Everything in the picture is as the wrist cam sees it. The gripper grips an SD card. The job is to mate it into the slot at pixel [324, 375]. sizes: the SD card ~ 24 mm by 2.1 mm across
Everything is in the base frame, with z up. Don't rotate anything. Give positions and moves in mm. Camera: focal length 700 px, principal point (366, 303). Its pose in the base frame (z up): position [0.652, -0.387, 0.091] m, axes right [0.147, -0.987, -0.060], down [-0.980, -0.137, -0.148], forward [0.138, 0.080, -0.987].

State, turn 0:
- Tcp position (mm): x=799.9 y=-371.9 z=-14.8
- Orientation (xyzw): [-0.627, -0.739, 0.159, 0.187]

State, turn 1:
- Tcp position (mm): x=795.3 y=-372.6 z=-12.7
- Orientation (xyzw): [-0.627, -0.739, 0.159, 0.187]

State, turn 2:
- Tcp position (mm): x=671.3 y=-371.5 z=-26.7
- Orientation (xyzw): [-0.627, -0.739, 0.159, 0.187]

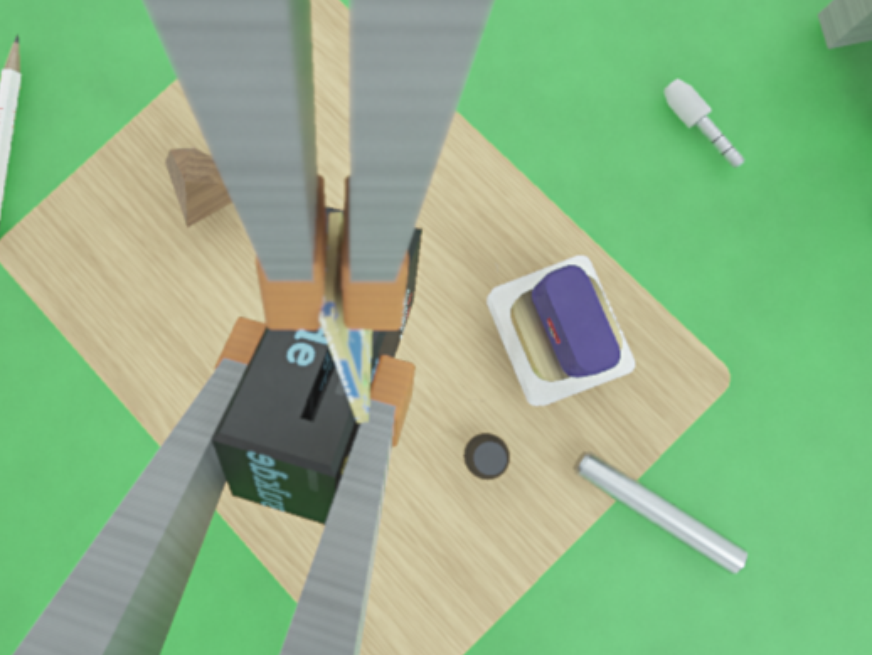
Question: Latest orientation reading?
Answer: [-0.627, -0.739, 0.159, 0.187]

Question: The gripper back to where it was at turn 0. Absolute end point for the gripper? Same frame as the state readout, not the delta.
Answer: x=799.9 y=-371.9 z=-14.8

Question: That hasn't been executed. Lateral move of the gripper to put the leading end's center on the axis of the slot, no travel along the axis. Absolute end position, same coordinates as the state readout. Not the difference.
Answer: x=683.2 y=-359.6 z=-33.2

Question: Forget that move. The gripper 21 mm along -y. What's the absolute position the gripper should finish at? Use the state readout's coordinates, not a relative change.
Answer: x=671.3 y=-392.5 z=-26.7
